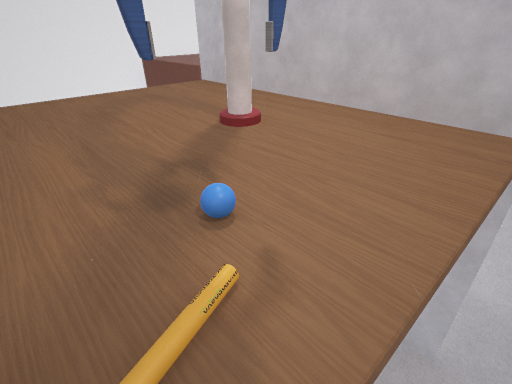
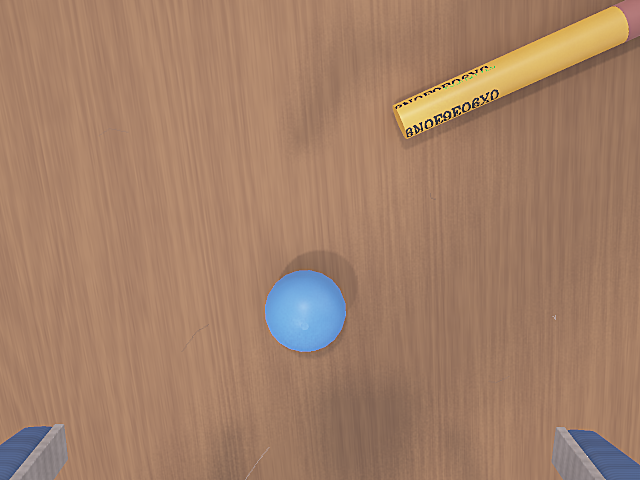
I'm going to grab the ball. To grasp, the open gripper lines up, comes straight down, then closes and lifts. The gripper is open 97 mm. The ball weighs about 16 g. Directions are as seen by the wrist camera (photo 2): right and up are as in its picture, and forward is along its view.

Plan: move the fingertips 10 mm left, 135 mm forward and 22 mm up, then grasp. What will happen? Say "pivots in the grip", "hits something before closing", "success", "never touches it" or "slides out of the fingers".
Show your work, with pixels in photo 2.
Open fingertips: (185, 281) and (401, 283)
Their height above the table: 22 mm
Way in: clear.
The fingers overlap it by 12 mm from their tips.
They meet a corner or a slope.
That's too steep for friction to hold.
Answer: slides out of the fingers

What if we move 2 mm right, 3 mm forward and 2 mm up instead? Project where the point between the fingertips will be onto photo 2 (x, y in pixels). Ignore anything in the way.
(320, 426)

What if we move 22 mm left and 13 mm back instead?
(185, 469)

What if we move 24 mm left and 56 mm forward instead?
(235, 373)

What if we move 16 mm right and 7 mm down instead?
(390, 476)
